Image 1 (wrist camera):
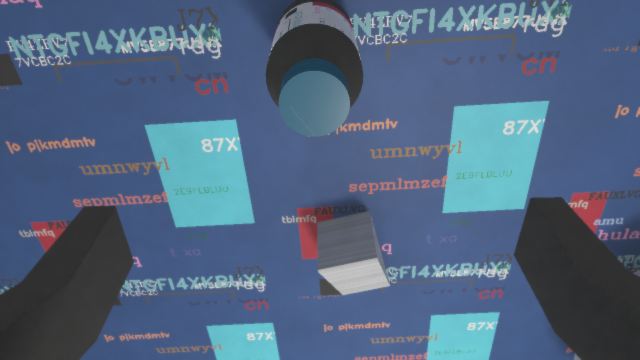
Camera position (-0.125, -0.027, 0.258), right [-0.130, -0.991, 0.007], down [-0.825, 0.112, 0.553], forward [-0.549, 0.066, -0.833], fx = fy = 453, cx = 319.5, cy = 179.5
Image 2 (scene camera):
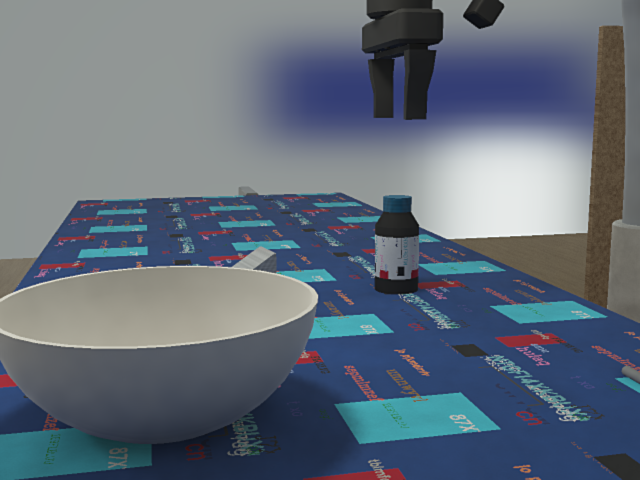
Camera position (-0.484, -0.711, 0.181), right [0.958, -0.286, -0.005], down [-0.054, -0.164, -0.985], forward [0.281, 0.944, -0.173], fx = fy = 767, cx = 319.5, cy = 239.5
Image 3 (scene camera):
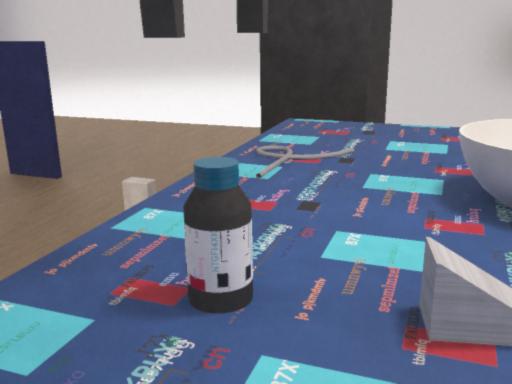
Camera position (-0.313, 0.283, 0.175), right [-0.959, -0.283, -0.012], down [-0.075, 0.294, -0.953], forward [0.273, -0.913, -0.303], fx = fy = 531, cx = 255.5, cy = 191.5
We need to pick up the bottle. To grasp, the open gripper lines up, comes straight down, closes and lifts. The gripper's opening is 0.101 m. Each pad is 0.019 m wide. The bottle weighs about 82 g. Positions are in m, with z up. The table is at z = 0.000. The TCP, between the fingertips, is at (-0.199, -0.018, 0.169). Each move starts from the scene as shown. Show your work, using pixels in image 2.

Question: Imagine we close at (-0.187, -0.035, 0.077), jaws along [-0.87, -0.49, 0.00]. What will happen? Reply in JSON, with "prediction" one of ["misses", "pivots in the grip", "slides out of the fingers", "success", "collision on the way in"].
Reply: Open fingertips: (381, 220) and (445, 209)
Their height above the table: 0.077 m
Way in: clear.
The fingers overlap it by 0.016 m from their tips.
They meet a corner or a slope.
That's too steep for friction to hold.
Answer: {"prediction": "slides out of the fingers"}

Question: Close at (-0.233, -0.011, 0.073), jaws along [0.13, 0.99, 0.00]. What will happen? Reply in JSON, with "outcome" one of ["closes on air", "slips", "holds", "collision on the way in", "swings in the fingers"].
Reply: Open fingertips: (351, 211) and (373, 225)
Their height above the table: 0.073 m
Way in: clear.
Between the pads: nothing. They close 0.009 m to the side of it.
Answer: {"outcome": "closes on air"}

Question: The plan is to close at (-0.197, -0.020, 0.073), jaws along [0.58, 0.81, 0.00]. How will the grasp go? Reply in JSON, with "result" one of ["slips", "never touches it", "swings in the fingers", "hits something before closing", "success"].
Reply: Open fingertips: (387, 225) and (410, 211)
Their height above the table: 0.073 m
Way in: clear.
The fingers overlap it by 0.021 m from their tips.
Width at the pads: 0.033 m
Once gripped, the pads press on it about 30° from head-on.
Weight: about 82 g
Center of mass: (396, 249), 0.003 m horizontally from the middle of where it's gripped
The pads can hold that.
Answer: {"result": "success"}

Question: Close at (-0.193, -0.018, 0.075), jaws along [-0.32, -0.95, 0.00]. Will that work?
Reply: Open fingertips: (406, 223) and (398, 208)
Their height above the table: 0.075 m
Way in: clear.
The fingers overlap it by 0.019 m from their tips.
Width at the pads: 0.031 m
Once gripped, the pads press on it about 30° from head-on.
Weight: about 82 g
Center of mass: (396, 249), 0.005 m horizontally from the middle of where it's gripped
The pads can hold that.
Answer: Yes

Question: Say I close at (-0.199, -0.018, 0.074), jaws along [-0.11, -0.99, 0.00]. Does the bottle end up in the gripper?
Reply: Open fingertips: (383, 209) and (411, 224)
Their height above the table: 0.074 m
Way in: clear.
The fingers overlap it by 0.020 m from their tips.
Width at the pads: 0.032 m
Once gripped, the pads press on it about 30° from head-on.
Weight: about 82 g
Center of mass: (396, 249), 0.001 m horizontally from the middle of where it's gripped
The pads can hold that.
Answer: Yes.

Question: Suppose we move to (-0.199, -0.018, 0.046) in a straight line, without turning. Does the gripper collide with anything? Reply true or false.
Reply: Path of the gripper's tip: (398, 118) to (396, 244)
Height above the table: 0.169 m to 0.046 m
Nothing is in the way.
Answer: false
